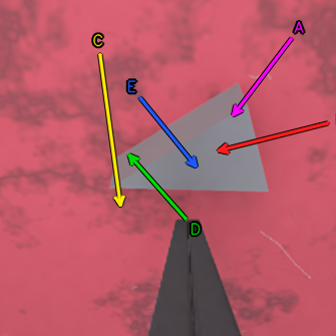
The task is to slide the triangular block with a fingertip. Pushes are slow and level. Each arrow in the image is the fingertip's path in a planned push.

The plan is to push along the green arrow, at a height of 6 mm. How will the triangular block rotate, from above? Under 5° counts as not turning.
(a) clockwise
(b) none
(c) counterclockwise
a
